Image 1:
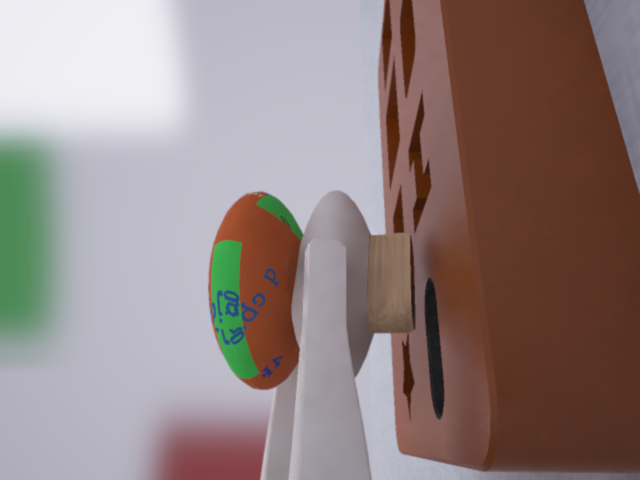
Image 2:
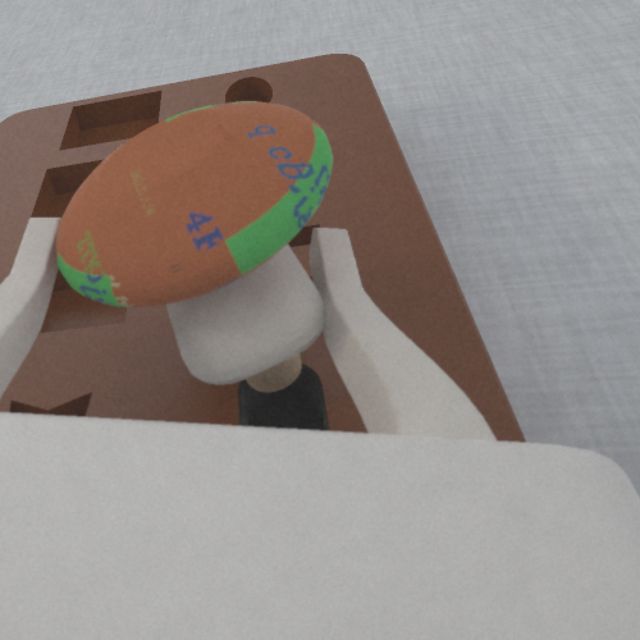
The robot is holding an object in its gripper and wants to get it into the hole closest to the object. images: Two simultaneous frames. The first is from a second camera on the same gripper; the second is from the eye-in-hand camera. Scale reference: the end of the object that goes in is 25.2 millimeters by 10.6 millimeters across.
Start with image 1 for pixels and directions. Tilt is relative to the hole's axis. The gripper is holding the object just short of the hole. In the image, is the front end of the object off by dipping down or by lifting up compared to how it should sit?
up
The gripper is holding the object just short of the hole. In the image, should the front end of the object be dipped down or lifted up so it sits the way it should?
down
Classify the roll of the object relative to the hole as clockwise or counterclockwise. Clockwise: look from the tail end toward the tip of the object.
counterclockwise
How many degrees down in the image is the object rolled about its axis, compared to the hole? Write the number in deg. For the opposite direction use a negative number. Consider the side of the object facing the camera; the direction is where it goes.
-14
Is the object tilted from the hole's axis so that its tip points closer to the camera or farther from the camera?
closer
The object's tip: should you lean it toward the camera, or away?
away
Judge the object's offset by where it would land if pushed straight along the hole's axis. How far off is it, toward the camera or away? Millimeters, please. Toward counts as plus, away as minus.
-6 mm
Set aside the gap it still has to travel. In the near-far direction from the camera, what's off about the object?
It's too far from the camera.
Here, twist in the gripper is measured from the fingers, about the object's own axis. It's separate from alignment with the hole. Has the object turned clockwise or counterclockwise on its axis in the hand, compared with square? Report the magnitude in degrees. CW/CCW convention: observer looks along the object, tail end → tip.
13 degrees counterclockwise
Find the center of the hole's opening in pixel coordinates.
[433, 345]
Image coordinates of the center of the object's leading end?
[412, 280]
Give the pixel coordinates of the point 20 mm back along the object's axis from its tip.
[329, 284]
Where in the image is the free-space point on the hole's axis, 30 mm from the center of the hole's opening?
[294, 345]
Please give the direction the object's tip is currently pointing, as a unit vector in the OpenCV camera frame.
[0.96, -0.08, -0.26]
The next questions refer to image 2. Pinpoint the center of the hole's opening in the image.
[282, 420]
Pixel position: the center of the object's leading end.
[263, 348]
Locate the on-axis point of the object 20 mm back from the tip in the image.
[223, 269]
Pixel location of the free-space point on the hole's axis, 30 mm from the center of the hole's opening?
[260, 288]
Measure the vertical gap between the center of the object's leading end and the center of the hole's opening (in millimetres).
3
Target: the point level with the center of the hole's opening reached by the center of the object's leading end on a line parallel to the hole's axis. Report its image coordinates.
[266, 360]
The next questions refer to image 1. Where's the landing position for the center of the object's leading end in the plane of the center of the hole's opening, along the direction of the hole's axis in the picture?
[426, 280]
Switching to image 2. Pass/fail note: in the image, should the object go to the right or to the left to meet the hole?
To the right
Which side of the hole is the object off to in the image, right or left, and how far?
Left, 1 mm
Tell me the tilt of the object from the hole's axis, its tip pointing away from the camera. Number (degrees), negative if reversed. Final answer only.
-2
